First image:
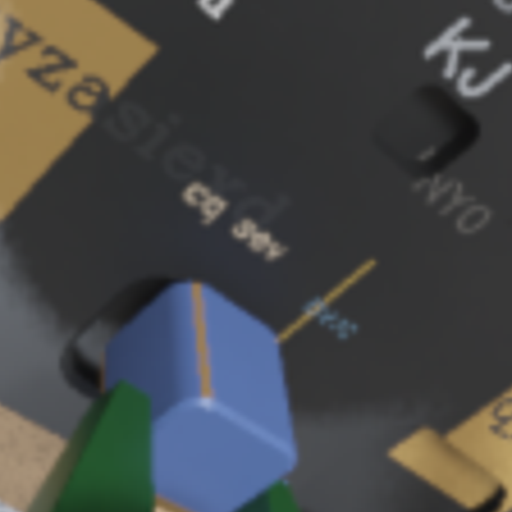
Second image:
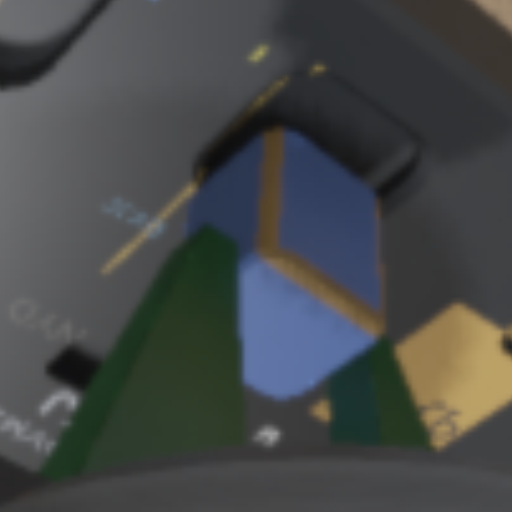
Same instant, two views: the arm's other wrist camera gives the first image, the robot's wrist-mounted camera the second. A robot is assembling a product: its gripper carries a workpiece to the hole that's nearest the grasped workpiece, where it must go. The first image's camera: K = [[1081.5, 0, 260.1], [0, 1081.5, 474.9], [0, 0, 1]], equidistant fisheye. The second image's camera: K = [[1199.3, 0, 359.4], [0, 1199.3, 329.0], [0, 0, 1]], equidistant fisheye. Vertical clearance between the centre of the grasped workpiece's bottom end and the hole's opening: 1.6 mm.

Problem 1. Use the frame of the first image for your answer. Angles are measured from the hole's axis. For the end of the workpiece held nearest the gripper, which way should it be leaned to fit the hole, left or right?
left
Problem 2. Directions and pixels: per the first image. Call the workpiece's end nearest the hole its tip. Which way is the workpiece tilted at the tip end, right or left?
Left
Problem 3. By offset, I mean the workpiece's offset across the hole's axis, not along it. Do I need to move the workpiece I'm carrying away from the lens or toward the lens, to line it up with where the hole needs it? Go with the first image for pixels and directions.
I need to move it away from the lens.
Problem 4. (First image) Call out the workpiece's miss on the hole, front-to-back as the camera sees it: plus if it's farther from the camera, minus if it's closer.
-4 mm
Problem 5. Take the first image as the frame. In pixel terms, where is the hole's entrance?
(164, 361)
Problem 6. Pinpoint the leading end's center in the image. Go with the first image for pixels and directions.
(190, 345)
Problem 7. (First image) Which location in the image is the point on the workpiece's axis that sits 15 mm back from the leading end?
(196, 422)
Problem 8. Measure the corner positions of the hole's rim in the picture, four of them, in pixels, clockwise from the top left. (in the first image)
(53, 369), (154, 271), (277, 354), (174, 439)
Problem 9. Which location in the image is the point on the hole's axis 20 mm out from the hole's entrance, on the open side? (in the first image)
(164, 461)
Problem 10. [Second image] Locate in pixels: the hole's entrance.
(312, 169)
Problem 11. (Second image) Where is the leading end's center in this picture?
(283, 202)
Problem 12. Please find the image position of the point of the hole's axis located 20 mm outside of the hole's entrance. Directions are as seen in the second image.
(317, 279)
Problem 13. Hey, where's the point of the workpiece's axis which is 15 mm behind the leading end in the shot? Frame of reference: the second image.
(280, 281)
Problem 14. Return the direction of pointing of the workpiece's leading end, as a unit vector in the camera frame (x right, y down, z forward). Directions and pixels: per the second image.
[-0.02, -0.71, 0.70]
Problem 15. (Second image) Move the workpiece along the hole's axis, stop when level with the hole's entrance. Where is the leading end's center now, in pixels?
(283, 195)
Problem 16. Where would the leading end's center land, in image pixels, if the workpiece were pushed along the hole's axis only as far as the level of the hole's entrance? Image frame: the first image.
(190, 338)
